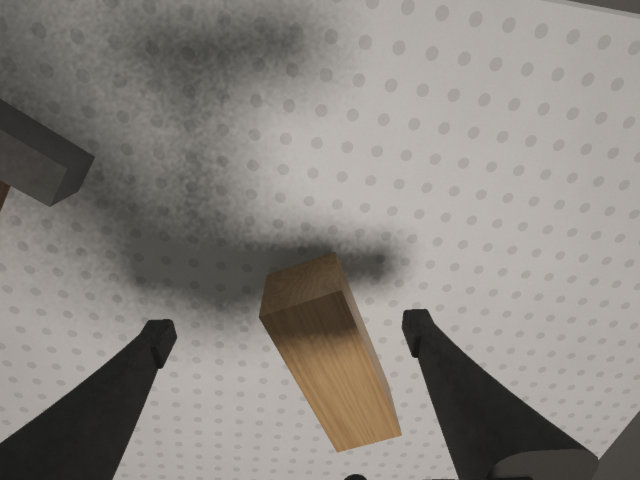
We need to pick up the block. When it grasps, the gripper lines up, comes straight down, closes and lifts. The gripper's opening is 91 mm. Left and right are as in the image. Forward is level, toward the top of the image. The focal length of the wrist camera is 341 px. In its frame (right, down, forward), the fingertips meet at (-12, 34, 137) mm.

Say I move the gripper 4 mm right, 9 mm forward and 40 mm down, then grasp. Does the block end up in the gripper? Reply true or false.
false

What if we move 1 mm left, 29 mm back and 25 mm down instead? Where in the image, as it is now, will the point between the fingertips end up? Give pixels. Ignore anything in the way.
(291, 335)

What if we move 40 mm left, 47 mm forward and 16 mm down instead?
(180, 201)
